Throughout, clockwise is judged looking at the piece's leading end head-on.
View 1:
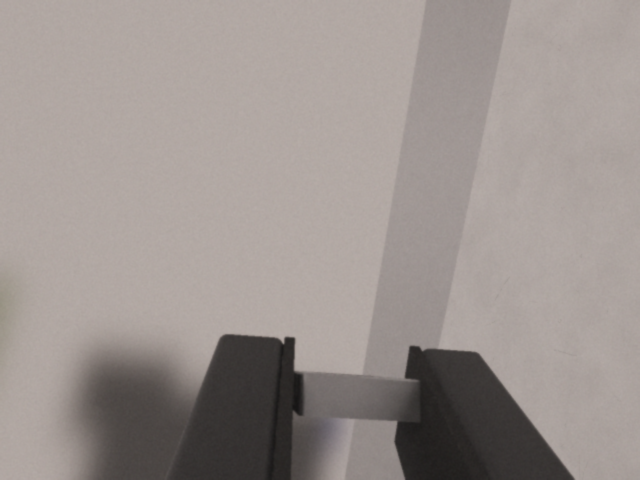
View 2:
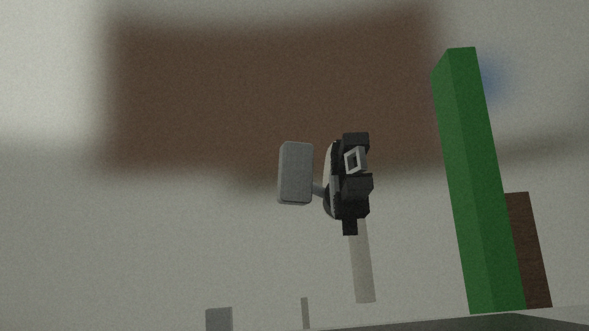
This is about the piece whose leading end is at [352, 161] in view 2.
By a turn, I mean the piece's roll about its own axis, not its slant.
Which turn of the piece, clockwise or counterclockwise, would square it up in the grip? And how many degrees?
5° clockwise
